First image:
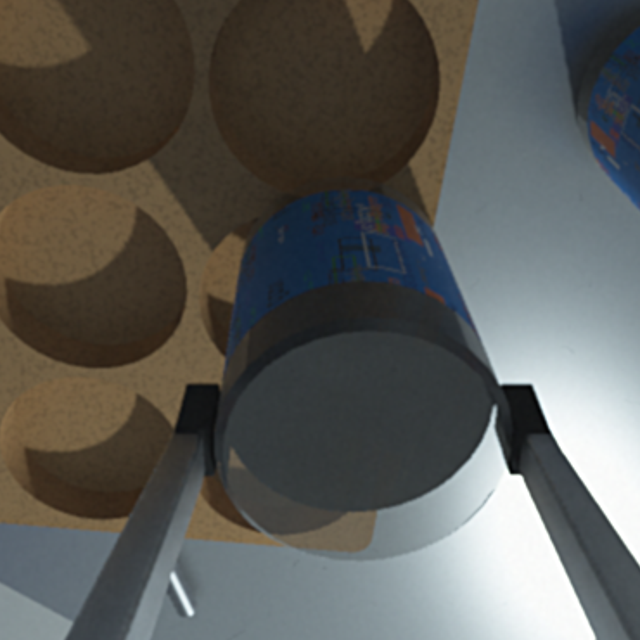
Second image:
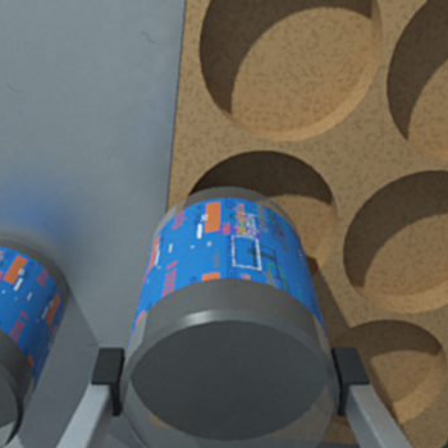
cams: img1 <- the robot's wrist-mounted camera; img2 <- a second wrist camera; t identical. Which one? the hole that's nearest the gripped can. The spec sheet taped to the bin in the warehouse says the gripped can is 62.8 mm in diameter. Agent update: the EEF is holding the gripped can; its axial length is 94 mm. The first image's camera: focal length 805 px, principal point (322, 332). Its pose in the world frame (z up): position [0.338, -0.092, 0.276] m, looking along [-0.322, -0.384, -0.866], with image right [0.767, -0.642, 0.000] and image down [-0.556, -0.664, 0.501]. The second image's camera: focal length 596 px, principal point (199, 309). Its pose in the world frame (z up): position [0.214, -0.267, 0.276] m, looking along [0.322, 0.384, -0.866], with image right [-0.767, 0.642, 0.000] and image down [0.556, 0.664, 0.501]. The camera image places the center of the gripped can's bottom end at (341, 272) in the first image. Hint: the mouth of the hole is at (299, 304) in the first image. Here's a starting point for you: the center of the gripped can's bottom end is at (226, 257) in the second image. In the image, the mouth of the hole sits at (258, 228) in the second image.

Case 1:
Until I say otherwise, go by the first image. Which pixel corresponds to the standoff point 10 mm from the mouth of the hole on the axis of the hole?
(299, 319)

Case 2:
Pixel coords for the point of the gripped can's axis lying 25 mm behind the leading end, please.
(345, 308)

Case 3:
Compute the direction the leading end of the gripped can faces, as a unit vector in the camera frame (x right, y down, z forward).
[-0.03, -0.47, 0.88]

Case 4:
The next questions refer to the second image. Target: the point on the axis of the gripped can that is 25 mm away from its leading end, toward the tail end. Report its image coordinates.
(226, 286)

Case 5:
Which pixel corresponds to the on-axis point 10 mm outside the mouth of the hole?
(261, 238)

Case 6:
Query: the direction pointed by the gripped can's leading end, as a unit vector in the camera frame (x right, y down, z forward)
[0.03, -0.53, 0.85]

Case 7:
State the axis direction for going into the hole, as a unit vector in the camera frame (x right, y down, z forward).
[0.00, -0.50, 0.87]

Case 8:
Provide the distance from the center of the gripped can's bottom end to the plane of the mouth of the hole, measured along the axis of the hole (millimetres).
1.5

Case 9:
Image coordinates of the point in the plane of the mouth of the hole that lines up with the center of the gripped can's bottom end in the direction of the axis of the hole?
(226, 255)

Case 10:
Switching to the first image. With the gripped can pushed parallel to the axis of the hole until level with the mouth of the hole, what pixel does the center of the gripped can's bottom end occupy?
(341, 270)

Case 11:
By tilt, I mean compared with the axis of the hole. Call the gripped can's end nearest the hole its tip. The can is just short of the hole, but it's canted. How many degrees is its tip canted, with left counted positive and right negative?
+2°

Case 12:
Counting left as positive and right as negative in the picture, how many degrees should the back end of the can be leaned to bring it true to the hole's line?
2°

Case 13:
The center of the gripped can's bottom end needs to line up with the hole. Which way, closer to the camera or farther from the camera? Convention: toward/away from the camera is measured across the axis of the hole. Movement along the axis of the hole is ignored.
farther

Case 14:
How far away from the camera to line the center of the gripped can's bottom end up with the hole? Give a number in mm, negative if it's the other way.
12.1

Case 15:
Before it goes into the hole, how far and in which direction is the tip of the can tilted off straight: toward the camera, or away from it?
2° away from the camera

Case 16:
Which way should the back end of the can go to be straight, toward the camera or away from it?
Away from the camera, by 2°.

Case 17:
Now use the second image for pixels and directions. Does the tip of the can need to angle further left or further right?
Further left

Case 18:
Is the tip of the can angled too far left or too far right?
Too far right

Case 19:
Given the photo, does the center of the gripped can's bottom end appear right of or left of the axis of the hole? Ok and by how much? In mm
15.0 mm left

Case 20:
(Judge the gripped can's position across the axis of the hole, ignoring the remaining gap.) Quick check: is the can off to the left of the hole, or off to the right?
It's off to the left.
